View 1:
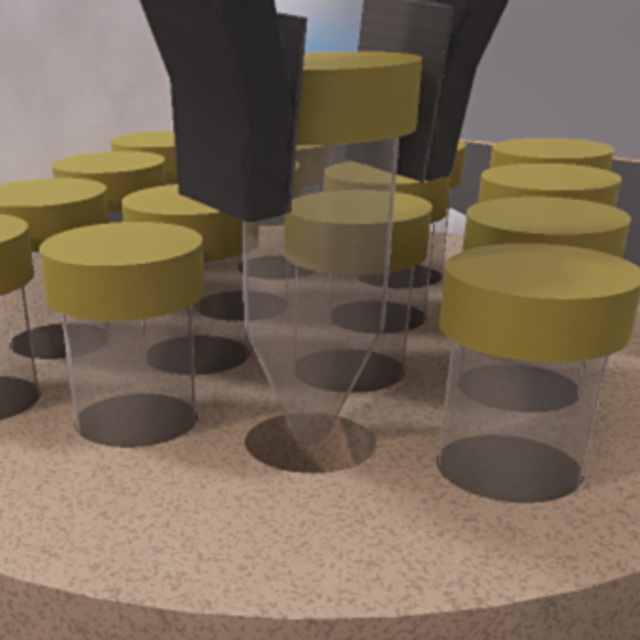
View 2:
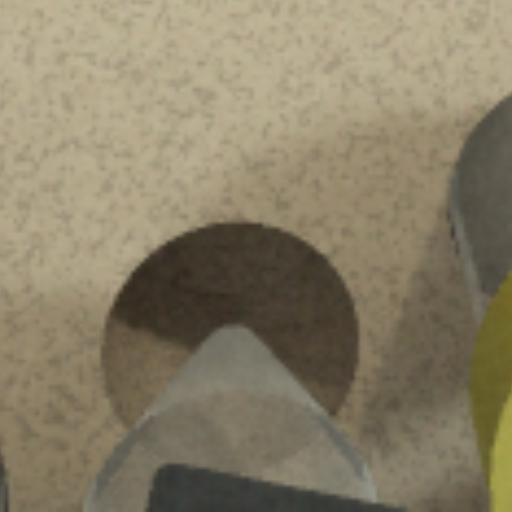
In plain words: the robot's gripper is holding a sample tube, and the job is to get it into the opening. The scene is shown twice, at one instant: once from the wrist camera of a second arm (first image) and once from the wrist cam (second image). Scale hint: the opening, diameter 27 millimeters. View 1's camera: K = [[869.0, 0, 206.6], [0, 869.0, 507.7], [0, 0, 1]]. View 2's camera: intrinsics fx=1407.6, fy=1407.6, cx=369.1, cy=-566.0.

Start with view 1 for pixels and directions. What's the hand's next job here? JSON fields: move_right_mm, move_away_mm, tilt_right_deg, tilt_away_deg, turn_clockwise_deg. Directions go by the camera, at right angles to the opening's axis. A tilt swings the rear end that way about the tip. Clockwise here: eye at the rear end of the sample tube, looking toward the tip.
{"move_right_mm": 0.0, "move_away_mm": 0.0, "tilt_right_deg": 0, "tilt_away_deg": 0, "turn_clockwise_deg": 0}
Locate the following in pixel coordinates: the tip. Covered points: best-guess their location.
(310, 435)
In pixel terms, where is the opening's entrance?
(310, 441)
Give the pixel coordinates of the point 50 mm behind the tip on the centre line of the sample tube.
(318, 180)
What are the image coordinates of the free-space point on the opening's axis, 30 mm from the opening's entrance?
(314, 299)
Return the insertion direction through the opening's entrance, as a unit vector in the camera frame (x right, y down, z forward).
[0.03, 0.85, 0.53]
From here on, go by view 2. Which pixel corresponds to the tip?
(231, 357)
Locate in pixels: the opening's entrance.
(231, 349)
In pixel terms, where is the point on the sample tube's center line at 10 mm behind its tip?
(231, 426)
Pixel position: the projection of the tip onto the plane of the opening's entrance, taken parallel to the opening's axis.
(231, 349)
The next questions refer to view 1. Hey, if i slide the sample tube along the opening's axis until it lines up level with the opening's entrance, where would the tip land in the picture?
(309, 441)
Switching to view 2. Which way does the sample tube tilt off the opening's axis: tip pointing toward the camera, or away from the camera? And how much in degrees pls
0.0°
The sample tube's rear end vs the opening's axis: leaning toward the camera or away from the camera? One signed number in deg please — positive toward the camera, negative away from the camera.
0.0
